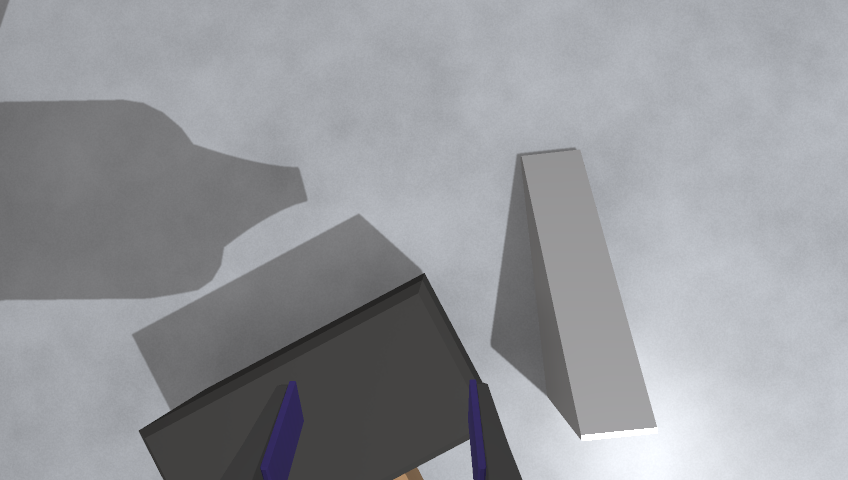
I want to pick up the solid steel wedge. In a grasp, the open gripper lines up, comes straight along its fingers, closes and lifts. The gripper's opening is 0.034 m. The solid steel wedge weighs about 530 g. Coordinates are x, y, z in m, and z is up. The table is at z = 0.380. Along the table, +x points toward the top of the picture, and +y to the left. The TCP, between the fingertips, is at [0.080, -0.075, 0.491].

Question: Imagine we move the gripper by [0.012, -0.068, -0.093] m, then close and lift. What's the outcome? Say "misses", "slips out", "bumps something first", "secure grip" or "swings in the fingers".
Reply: secure grip

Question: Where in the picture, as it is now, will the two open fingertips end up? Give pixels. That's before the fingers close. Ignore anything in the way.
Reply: [537, 295] and [623, 294]
